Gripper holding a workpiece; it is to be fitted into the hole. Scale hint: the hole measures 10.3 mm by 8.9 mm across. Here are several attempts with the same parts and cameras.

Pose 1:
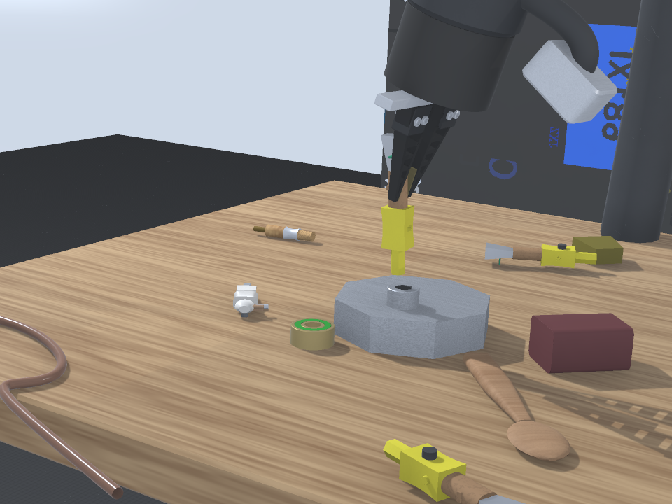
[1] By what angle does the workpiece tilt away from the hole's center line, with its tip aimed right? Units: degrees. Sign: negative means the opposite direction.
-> 3
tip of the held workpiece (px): (397, 273)
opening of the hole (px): (403, 287)

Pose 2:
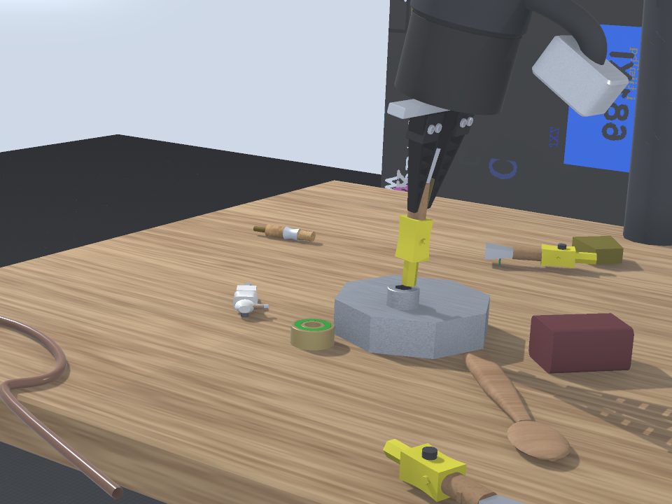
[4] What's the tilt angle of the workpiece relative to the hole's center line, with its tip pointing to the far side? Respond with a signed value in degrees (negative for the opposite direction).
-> -1
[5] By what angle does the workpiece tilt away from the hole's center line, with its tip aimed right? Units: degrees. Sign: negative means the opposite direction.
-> -3
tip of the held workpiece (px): (408, 284)
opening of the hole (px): (403, 287)

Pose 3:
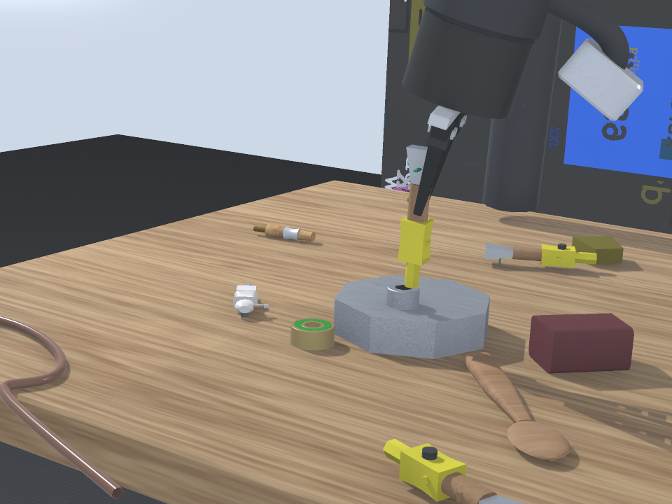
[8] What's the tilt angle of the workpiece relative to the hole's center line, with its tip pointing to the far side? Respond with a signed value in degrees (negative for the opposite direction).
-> 3
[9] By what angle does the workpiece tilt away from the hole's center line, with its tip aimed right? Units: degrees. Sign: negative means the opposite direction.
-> -2
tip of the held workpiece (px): (411, 286)
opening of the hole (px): (403, 287)

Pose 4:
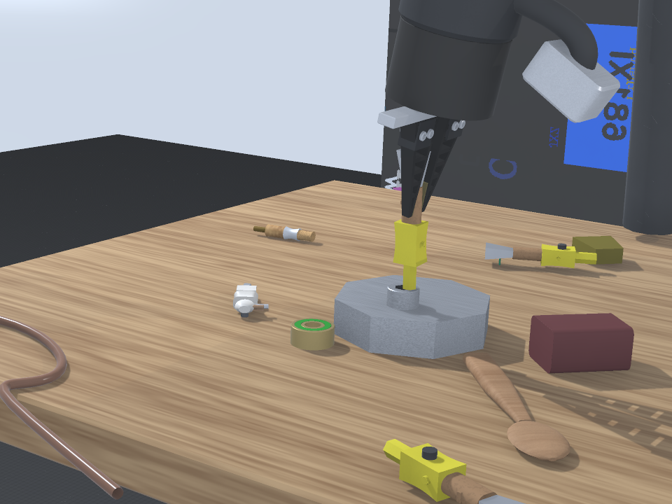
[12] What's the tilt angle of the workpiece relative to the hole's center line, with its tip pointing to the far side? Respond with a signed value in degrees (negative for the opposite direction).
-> 2
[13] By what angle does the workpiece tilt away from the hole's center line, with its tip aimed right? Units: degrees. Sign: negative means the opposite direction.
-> 1
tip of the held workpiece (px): (409, 288)
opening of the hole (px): (403, 287)

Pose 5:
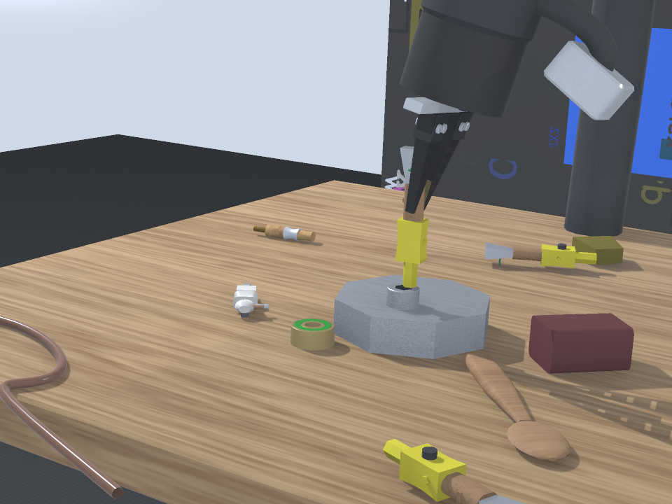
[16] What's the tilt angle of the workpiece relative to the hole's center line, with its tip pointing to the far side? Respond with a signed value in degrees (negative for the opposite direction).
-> 0
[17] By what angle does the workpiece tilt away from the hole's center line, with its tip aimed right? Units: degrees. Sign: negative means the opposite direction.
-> 0
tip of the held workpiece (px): (409, 286)
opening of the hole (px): (403, 287)

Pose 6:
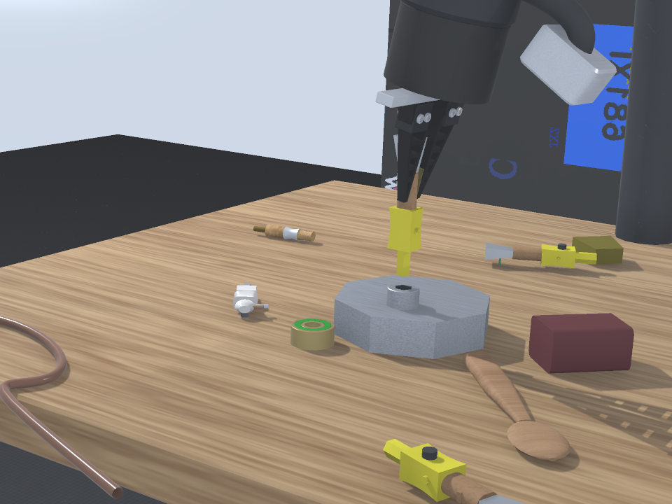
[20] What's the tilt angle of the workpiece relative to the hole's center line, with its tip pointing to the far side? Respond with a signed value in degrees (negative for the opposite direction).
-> 0
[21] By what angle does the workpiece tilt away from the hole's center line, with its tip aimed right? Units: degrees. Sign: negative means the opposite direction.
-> 0
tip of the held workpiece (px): (402, 274)
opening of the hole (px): (403, 287)
